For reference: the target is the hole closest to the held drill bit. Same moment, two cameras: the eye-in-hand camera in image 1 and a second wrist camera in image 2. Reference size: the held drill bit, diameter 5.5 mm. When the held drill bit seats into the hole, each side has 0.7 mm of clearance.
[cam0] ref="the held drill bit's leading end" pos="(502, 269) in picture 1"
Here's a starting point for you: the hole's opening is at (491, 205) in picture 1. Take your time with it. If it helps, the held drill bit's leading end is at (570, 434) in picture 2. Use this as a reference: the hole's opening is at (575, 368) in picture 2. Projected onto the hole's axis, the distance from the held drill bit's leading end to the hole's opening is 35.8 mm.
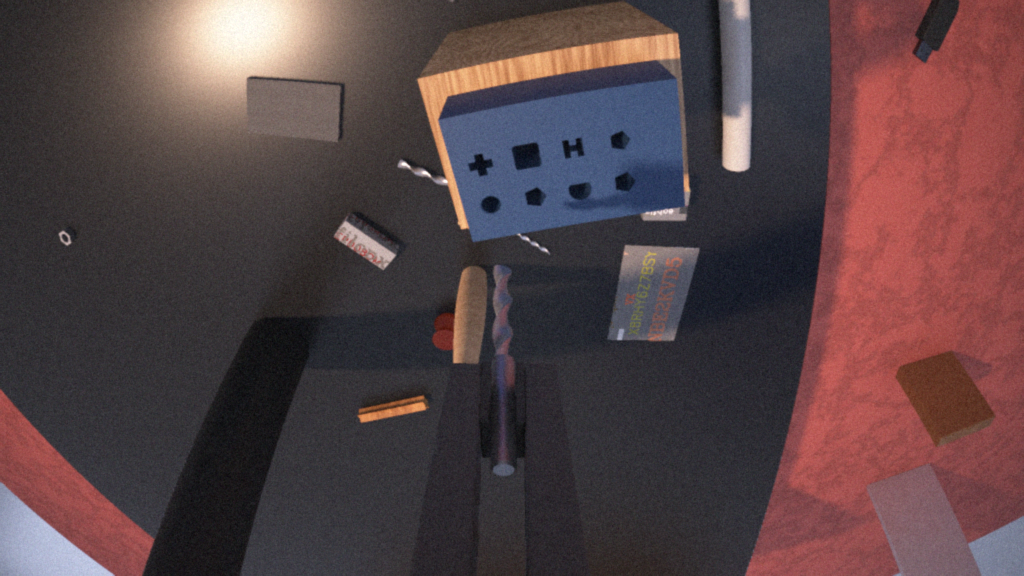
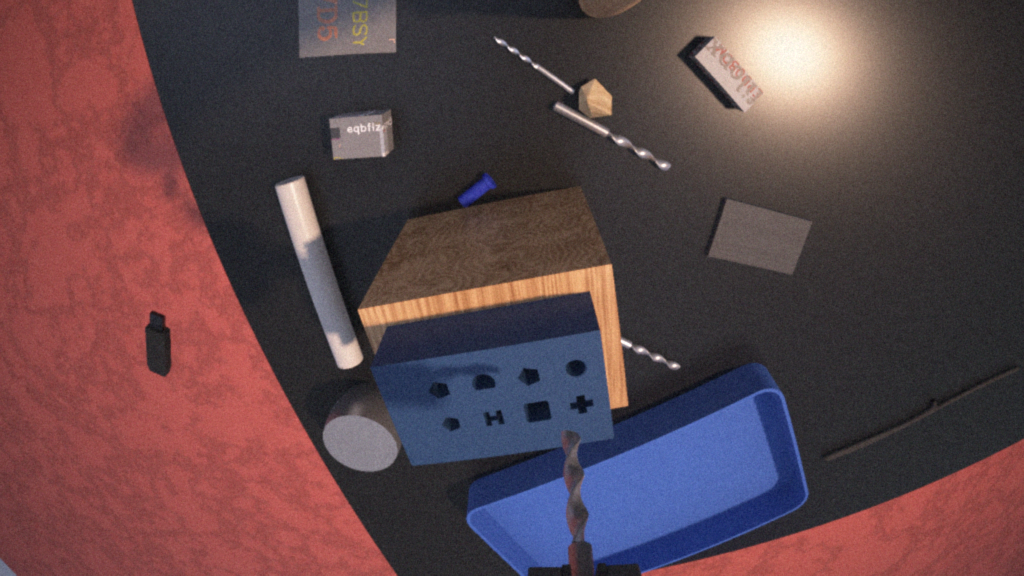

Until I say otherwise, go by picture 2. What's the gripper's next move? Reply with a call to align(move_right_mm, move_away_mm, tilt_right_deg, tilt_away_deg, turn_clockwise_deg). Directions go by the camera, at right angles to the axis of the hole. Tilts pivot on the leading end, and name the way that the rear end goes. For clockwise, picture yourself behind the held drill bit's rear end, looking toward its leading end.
align(4.2, 3.4, 1, 0, 0)
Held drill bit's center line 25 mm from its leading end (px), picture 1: (502, 323)
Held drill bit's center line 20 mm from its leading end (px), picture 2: (575, 486)
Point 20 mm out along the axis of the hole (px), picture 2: (581, 406)
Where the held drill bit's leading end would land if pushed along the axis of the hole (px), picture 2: (562, 362)
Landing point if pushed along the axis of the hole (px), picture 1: (504, 211)
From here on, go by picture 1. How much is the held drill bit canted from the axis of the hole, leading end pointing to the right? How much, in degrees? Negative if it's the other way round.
-1
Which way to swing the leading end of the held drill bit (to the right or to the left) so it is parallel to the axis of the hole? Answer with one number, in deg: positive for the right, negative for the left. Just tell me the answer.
1
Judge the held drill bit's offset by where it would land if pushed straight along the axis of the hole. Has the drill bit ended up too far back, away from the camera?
Yes
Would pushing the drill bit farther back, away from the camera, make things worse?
Yes
